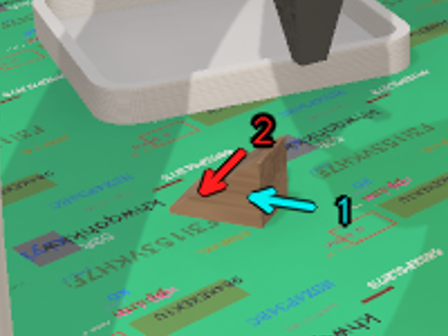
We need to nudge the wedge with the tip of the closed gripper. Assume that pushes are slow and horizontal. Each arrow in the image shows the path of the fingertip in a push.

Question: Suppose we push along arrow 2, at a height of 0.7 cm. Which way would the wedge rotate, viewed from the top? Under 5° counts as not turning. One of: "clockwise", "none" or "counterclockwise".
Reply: counterclockwise
